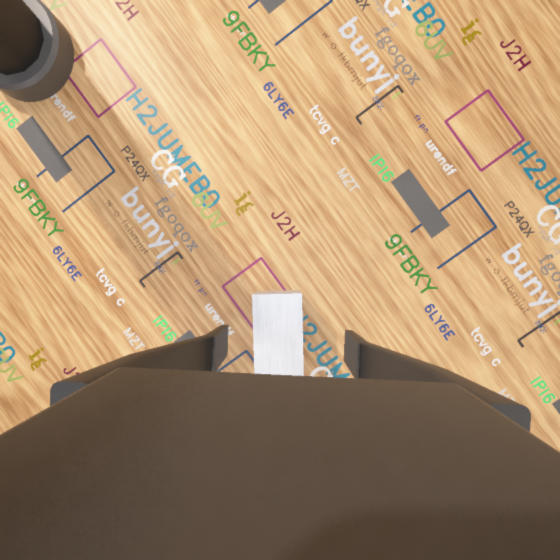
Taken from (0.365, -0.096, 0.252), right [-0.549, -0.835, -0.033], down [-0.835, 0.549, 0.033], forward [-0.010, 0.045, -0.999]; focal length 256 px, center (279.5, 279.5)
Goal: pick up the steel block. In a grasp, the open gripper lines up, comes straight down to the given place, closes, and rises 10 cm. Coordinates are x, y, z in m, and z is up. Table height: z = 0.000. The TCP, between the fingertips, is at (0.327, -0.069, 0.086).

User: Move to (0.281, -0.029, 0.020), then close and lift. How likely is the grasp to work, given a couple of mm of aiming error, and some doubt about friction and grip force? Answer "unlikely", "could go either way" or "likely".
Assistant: could go either way
